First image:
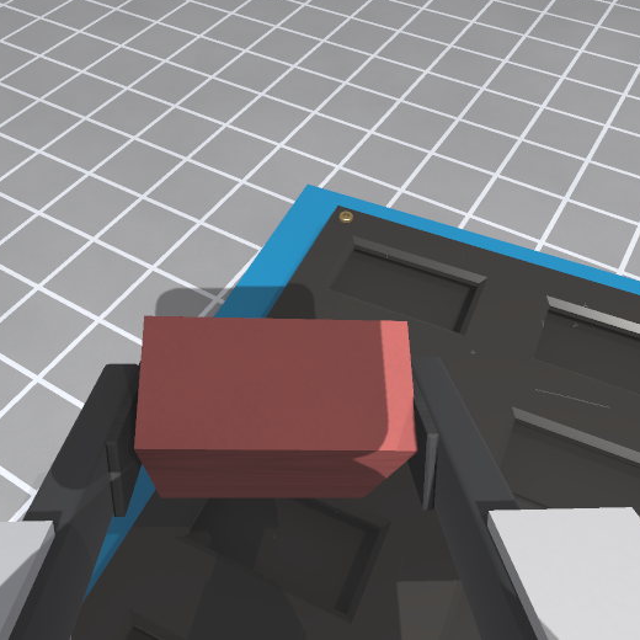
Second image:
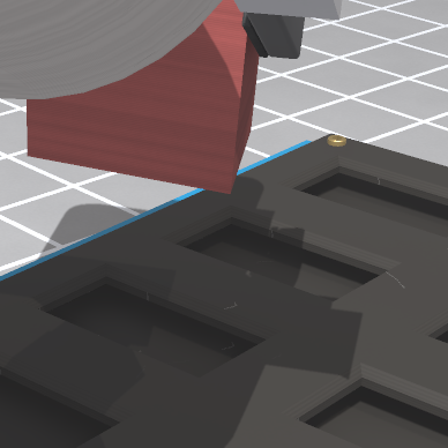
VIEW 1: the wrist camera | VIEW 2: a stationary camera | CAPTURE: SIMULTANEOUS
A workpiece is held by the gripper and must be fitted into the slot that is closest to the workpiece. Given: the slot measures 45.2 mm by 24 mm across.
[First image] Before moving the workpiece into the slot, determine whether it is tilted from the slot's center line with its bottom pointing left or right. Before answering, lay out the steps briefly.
Bottom at (263, 447)
30 mm back along its center line: (271, 410)
If it were straight, that would be at (257, 365)
The difference has a component of 11.9 px right
At about 5.55 px/mm, that's 11.9 / 5.55 = 2.1 mm
Its tail end leans asin(2.1 / 30) = 4° that way, so its bottom points left
Answer: left
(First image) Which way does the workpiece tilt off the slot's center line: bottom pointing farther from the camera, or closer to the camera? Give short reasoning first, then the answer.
Bottom at (263, 447)
30 mm back along its center line: (271, 410)
If it were straight, that would be at (257, 365)
The difference has a component of 41.3 px closer to the camera
At about 4.61 px/mm, that's 41.3 / 4.61 = 9.0 mm
Its tail end leans asin(9.0 / 30) = 17° that way, so its bottom points farther from the camera
Answer: farther
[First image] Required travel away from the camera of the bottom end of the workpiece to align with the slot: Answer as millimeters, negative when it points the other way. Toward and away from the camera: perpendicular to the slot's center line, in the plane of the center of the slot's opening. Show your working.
The first image: bottom at (263, 447), slot at (282, 528)
The second image: bottom at (139, 143), slot at (149, 316)
Let g be the gap along the axis, d the offset away from the first image's camera, and s the offset to the right in the first image
s ≈ -3.6 mm
In the first image it looks 16.9 mm out along the axis: 0.4 g + 0.92 d + 0.02 s = 16.9
In the second image it looks 35.7 mm out along the axis: 0.89 g + 0.45 d - 0.08 s = 35.7
Solving: g = 39.0 mm, d = 1.5 mm
Answer: -1.5
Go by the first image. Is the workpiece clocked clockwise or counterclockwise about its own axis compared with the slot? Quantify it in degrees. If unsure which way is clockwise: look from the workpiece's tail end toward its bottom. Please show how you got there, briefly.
Across its bottom, its midline runs from (163, 447) to (360, 448)
Matched to the slot, that would run from (176, 403) to (352, 492)
So it's rolled about 27° counterclockwise
Answer: 27° counterclockwise
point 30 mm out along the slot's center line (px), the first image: (280, 473)
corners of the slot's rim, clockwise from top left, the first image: (227, 457), (381, 524), (346, 612), (182, 533)
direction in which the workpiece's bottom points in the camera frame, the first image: [-0.08, 0.40, 0.91]
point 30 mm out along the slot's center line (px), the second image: (153, 187)
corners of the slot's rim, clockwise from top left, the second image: (34, 302), (106, 268), (267, 331), (197, 371)
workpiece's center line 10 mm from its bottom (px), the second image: (141, 104)
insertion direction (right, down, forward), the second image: [0.00, 0.91, 0.42]
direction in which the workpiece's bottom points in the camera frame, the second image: [0.01, 0.74, 0.68]
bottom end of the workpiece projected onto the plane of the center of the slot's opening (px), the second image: (134, 311)
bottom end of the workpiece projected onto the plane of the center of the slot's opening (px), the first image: (268, 523)
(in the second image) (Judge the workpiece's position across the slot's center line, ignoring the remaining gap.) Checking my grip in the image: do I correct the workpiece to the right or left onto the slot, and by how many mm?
Right, 3.2 mm
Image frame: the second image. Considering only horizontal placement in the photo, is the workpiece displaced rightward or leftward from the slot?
It's displaced leftward.
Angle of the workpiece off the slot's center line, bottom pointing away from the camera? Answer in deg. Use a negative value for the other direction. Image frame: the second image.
+18
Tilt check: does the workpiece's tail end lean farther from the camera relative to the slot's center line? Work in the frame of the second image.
no
